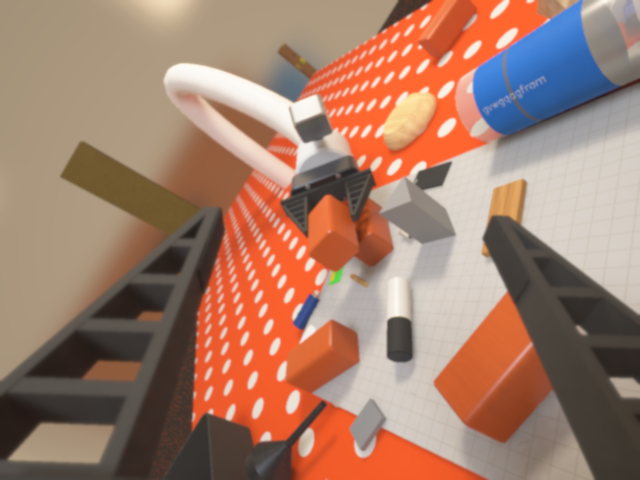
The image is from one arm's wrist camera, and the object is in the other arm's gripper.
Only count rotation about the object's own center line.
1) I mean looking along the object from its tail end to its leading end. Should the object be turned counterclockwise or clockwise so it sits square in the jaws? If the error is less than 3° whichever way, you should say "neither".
Counterclockwise
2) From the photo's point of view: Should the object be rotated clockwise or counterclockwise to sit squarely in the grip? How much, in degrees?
Clockwise, 31°
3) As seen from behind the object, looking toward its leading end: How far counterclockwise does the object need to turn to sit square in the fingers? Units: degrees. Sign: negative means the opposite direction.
+31
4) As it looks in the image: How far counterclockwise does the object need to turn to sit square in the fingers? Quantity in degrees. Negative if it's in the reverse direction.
-31
